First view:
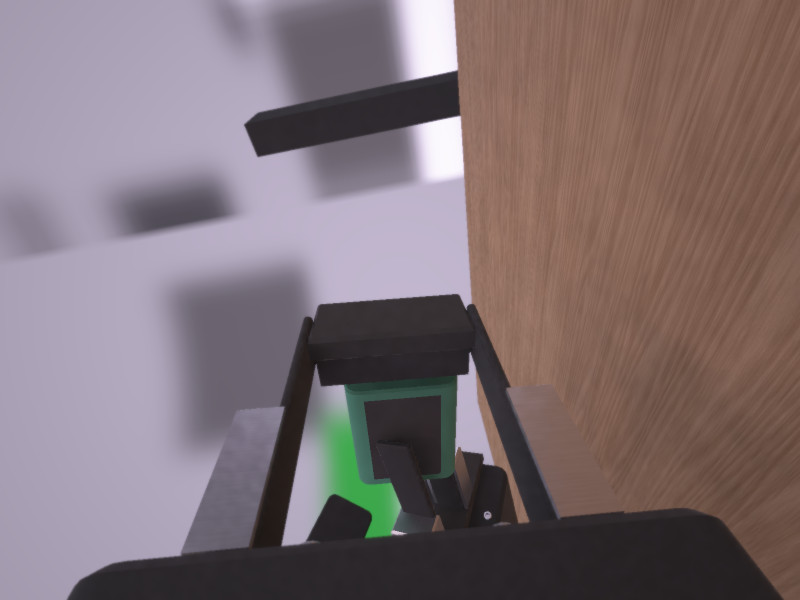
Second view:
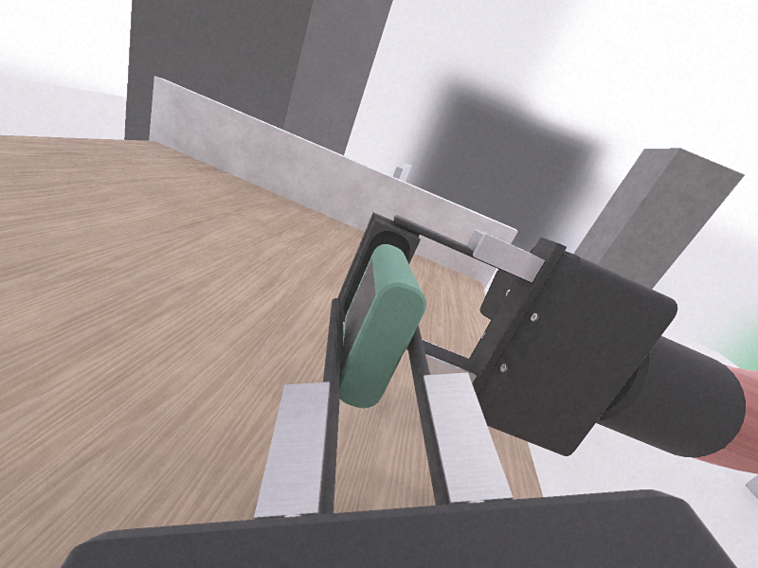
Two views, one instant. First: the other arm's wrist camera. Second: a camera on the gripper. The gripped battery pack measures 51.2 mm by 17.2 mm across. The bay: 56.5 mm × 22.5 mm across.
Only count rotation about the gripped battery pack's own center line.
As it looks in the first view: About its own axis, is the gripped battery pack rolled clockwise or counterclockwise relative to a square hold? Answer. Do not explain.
counterclockwise
